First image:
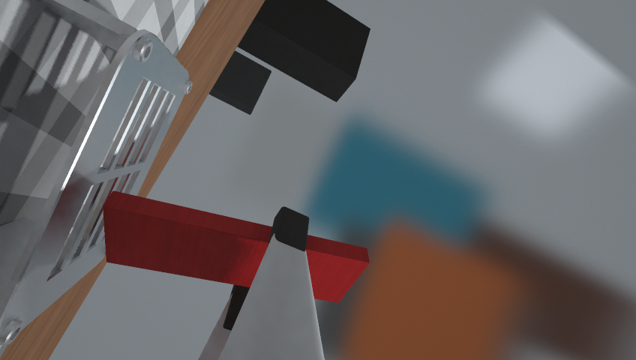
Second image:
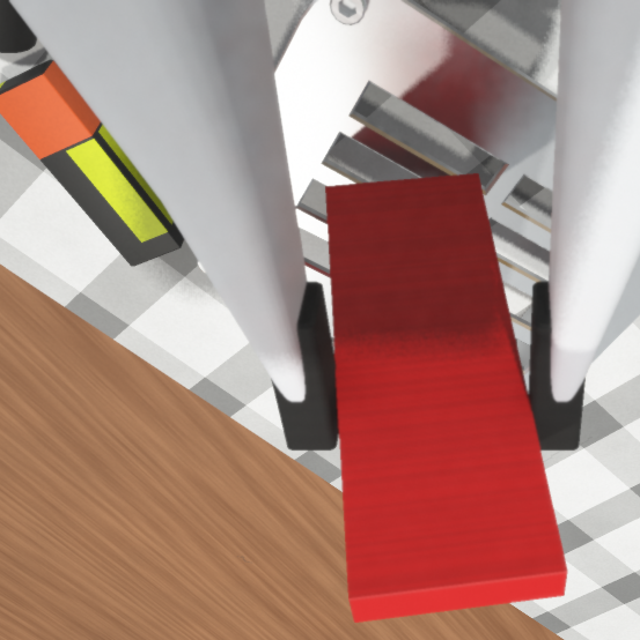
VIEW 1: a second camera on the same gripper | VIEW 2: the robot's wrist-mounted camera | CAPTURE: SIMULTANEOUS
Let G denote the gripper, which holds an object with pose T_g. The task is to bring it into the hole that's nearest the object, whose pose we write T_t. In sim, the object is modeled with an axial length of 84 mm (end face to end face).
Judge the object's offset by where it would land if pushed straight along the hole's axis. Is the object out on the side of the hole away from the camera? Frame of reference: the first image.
No

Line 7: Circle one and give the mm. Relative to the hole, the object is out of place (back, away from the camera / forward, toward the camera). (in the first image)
Forward, toward the camera, 2 mm

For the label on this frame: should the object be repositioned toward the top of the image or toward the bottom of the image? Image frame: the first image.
Top

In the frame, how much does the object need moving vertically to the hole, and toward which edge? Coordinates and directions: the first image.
1 mm, toward the top edge

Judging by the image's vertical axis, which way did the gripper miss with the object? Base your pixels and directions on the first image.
Down

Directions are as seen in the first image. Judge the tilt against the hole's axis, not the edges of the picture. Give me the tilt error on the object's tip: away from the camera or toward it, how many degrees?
Away from the camera, 4°

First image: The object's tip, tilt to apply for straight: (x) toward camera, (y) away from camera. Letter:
x

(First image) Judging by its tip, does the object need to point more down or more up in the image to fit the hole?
up

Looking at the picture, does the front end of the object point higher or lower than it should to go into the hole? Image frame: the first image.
lower
